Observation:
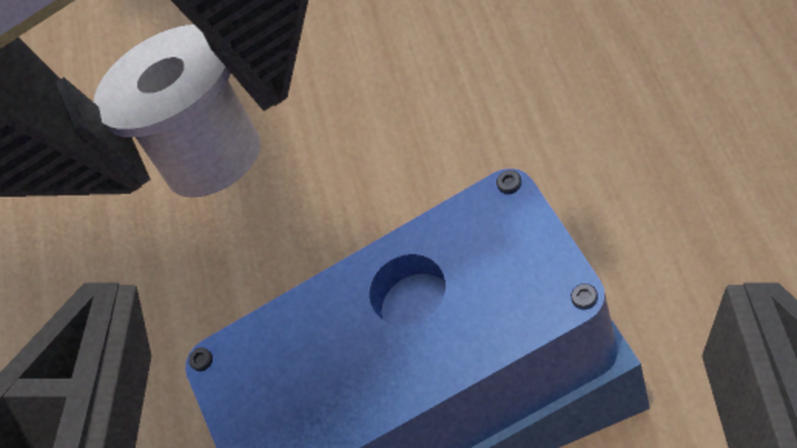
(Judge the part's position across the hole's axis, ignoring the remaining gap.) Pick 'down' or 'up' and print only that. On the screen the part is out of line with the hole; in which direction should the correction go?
up
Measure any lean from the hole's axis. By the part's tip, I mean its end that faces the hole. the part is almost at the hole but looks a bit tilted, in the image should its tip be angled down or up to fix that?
its tip should be angled up.
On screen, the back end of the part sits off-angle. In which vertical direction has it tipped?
Up
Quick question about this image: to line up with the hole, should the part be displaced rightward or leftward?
It should be displaced rightward.
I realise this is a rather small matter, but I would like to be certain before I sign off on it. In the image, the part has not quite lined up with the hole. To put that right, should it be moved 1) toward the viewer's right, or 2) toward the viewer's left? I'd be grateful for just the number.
1
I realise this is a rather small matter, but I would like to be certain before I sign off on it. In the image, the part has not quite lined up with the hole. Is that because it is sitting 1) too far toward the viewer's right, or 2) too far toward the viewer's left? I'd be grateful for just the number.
2
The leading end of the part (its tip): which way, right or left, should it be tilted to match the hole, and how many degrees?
Left, 4°
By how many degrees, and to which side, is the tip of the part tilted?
4° to the right
